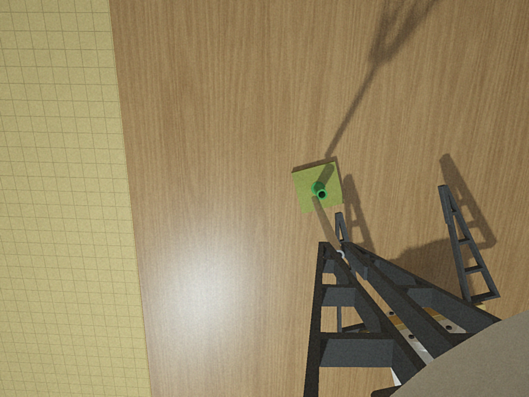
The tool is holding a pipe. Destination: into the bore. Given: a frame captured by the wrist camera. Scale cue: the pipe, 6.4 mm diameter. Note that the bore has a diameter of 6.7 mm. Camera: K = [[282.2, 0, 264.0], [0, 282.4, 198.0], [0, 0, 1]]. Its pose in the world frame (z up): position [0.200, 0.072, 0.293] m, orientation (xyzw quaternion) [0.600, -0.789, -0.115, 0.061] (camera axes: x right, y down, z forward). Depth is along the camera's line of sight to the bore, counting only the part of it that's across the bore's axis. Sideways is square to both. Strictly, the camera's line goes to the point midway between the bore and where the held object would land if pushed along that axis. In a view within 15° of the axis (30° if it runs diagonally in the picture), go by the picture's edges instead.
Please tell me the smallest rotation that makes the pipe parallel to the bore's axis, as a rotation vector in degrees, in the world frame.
[1, 0, 0]
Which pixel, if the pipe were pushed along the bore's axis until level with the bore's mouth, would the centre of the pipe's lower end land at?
[313, 195]
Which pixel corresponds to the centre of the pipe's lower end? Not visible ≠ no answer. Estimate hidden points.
[314, 198]
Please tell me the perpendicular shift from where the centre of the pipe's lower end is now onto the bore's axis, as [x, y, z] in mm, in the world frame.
[-0.8, -8.2, 0.0]
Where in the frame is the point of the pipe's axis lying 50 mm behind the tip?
[322, 216]
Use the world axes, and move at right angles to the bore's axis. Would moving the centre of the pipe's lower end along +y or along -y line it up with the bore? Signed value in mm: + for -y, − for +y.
+8.2
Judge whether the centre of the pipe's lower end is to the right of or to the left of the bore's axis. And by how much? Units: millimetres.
left, 7.7 mm
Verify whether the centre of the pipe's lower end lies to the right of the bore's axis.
no
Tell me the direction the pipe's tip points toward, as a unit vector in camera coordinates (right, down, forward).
[0.06, -0.26, 0.96]
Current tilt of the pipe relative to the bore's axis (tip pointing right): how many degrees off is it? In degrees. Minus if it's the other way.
+1.2
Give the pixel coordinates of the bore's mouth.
[322, 194]
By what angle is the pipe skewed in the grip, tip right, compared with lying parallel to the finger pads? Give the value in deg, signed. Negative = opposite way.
+3.7
